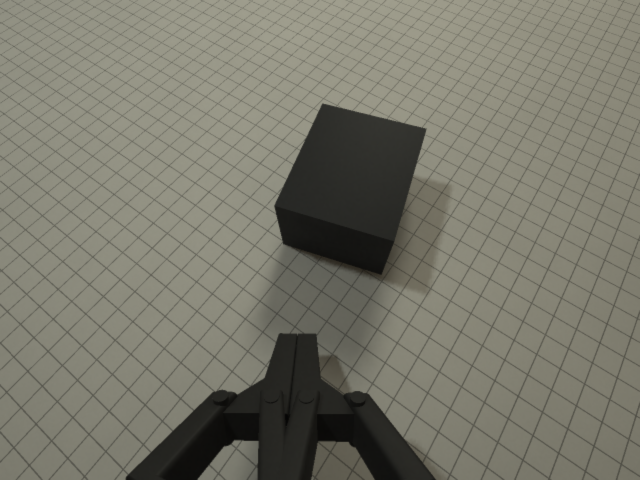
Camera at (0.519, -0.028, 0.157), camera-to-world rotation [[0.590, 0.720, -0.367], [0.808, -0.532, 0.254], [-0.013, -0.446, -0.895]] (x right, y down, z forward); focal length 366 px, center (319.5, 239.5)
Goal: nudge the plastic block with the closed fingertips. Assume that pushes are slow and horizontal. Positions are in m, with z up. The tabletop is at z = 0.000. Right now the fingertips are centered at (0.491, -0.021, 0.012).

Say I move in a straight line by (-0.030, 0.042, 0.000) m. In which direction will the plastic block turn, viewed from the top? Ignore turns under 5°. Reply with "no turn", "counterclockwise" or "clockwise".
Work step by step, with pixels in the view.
The push goes from (297, 345) to (337, 234).
In the view, it goes mostly up.
The center of mass is at (351, 188). Projected to the push's height, it's at (351, 194).
The push's line passes through the center of mass.
Pushing up, through the center of mass, slides it with almost no turn.
Answer: no turn

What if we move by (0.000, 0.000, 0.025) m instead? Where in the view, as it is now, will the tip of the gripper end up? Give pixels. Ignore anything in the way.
(292, 330)

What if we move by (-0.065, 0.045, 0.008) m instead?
(297, 168)

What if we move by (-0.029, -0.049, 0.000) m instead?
(149, 361)

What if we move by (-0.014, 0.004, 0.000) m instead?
(286, 309)
